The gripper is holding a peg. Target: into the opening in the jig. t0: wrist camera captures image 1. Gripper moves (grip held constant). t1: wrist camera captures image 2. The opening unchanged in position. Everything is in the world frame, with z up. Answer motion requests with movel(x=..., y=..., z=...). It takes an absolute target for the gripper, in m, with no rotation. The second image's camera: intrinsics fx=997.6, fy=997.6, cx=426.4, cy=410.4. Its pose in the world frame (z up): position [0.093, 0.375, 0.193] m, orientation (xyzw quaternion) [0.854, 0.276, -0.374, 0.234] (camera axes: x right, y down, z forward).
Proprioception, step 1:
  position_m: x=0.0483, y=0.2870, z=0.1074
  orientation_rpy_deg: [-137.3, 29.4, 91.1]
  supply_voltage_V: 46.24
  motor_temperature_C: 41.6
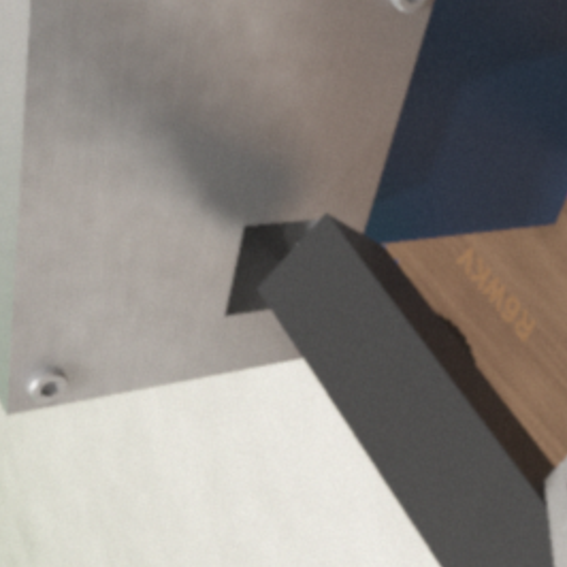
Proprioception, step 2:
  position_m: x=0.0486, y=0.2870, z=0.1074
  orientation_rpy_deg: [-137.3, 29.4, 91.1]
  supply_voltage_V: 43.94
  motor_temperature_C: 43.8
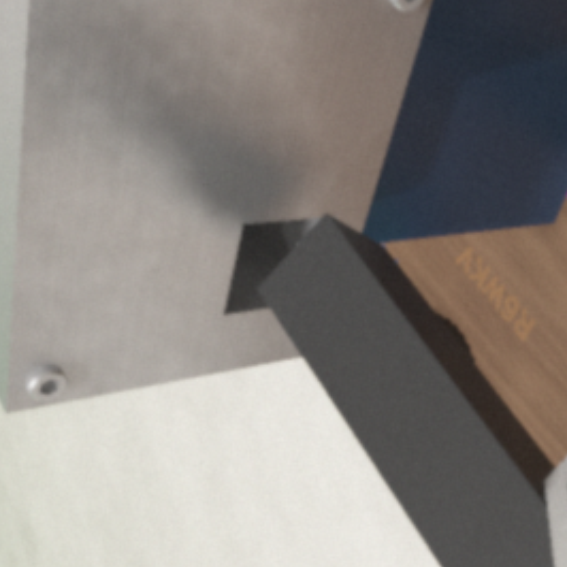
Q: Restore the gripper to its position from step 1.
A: movel(x=0.0483, y=0.2870, z=0.1074)

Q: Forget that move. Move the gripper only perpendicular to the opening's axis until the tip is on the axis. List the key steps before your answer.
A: Now at x=0.0486, y=0.2870, z=0.1074
Move by x=0.0000, y=-0.0073, z=-0.0003
x: 0.0486 + 0.0000 = 0.0486
y: 0.2870 - 0.0073 = 0.2797
z: 0.1074 - 0.0003 = 0.1071
So: movel(x=0.0486, y=0.2797, z=0.1071)
